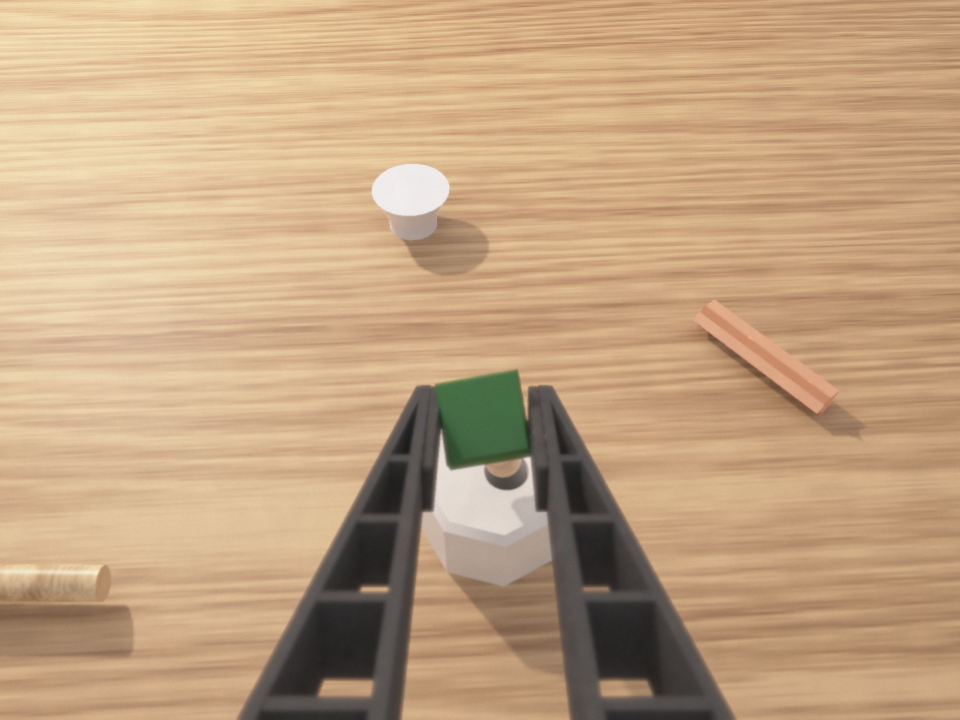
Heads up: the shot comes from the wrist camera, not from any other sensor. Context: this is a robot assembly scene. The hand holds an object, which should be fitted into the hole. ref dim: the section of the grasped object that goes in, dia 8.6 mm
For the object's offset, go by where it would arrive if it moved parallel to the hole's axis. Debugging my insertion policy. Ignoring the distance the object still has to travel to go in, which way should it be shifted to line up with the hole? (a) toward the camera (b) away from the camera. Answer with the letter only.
b
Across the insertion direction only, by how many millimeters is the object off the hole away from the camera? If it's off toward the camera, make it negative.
-1.3 mm
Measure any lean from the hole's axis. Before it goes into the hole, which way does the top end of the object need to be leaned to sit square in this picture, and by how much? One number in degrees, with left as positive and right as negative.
-5.5°
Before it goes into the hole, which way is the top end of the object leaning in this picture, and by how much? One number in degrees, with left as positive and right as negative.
5.5°
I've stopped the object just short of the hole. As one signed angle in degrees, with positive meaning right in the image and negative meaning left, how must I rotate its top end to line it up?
5.5°
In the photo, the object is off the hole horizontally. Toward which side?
The left side
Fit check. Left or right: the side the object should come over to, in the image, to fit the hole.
Right
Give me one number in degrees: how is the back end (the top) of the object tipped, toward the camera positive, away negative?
+21.1°
